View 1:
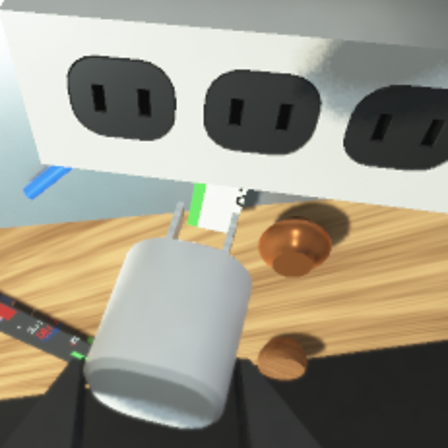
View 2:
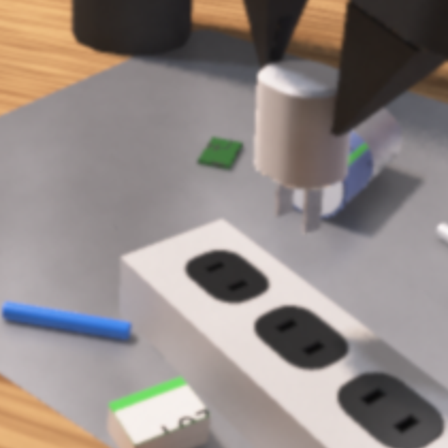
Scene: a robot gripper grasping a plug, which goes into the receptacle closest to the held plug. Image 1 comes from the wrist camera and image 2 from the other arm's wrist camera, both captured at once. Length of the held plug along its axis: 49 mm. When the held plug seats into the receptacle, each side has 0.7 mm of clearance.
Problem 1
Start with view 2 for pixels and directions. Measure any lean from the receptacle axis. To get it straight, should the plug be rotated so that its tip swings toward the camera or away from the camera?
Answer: Away from the camera
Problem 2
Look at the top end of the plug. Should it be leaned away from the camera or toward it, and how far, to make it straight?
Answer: Toward the camera, 3 degrees
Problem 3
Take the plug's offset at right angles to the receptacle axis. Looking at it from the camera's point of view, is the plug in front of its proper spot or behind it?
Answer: behind
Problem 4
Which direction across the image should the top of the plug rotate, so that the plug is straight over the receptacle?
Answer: Right
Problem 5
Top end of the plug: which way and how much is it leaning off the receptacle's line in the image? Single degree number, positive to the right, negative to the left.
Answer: -3°
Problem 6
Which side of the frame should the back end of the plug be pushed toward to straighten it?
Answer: Right
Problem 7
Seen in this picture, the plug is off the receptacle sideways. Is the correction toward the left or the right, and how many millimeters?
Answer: Toward the right, 5.5 mm
